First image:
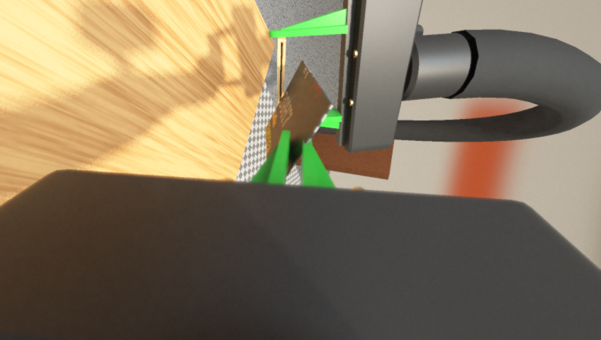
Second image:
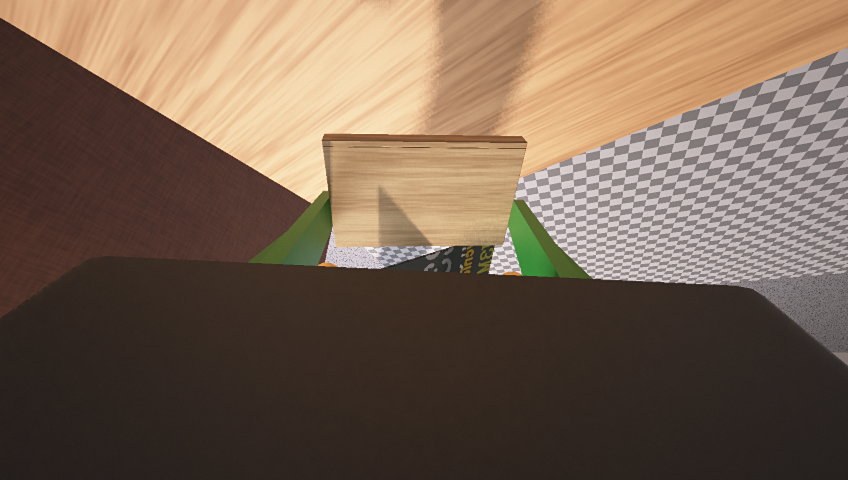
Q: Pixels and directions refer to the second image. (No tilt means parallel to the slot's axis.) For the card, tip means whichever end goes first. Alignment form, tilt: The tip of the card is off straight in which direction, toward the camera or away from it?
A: The tip is off straight by 4° away from the camera.
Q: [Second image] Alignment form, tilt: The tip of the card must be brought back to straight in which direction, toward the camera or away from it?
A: The tip must be brought back 4° toward the camera.
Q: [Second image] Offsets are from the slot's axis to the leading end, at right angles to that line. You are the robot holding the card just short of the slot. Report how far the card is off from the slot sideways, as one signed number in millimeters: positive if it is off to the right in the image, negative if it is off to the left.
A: +6.6 mm
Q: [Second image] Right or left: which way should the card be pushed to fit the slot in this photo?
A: It should be pushed to the left.
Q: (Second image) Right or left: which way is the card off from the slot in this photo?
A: It's off to the right.
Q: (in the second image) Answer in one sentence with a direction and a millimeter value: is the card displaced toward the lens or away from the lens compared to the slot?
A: It is displaced 1.1 mm toward the lens.
